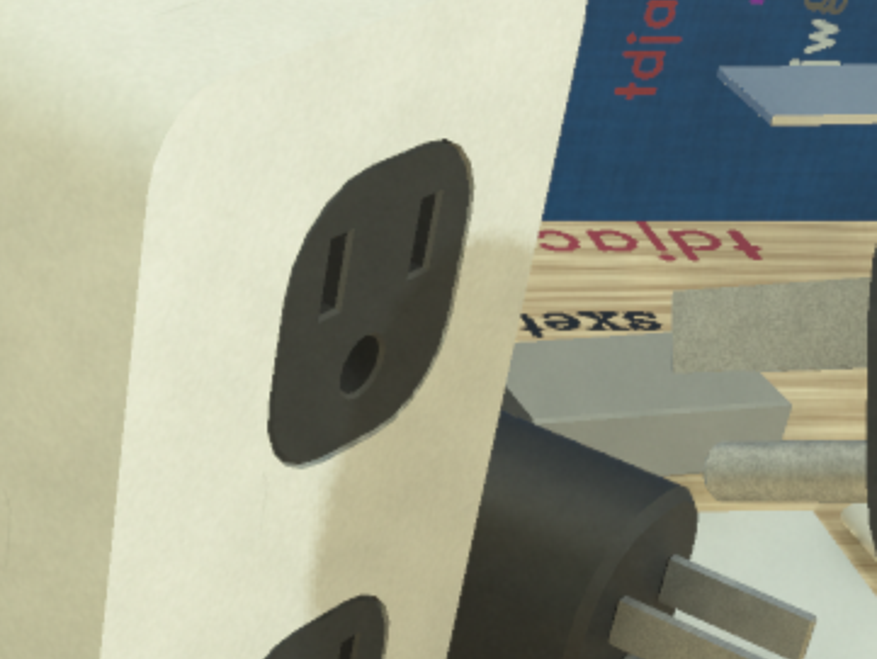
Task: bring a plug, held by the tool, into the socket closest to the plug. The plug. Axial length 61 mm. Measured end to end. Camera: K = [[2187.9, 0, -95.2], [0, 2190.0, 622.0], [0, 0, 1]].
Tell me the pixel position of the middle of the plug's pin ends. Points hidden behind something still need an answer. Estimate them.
[716, 397]
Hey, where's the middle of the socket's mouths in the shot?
[372, 307]
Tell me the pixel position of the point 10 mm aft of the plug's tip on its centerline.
[838, 394]
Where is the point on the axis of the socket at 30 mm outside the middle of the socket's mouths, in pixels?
[670, 441]
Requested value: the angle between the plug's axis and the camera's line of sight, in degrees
61 degrees
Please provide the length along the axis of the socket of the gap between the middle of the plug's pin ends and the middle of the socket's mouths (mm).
31.9 mm
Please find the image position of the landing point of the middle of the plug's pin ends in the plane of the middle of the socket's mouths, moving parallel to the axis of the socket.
[393, 258]
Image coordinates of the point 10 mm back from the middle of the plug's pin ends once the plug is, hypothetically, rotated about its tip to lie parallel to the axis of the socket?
[832, 447]
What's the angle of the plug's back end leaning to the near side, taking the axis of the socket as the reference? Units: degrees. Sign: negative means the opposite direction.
11
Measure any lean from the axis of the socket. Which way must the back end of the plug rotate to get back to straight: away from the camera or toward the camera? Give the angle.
Away from the camera, 11°
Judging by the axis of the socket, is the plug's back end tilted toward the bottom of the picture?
No
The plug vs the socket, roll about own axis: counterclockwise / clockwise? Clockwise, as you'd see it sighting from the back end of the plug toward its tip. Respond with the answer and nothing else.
Clockwise
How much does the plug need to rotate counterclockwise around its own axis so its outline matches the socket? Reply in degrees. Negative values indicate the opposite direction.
18
